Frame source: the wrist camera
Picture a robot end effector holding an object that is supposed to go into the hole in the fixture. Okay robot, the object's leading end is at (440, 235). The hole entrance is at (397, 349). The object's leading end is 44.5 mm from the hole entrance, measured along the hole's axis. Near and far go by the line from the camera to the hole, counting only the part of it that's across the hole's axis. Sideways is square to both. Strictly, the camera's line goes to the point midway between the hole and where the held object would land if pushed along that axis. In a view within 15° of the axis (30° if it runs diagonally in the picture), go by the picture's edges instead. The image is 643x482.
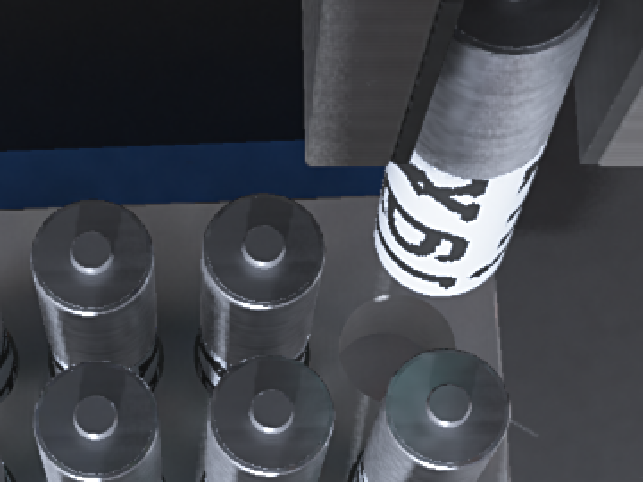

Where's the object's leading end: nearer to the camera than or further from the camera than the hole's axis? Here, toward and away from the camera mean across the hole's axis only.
Nearer
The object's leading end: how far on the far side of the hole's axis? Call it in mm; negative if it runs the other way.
-3.3
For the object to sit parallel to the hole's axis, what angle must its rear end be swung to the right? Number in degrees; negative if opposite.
2
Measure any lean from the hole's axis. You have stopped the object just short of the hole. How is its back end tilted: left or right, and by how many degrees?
Left, 2°
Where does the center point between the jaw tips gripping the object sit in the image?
(489, 67)
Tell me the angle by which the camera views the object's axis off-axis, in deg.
25
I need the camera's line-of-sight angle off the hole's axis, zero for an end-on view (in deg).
21
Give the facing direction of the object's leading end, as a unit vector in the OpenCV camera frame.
[0.06, 0.21, 0.98]
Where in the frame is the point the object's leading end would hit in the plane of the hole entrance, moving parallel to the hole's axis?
(390, 371)
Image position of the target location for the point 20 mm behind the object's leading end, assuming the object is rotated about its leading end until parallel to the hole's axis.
(471, 150)
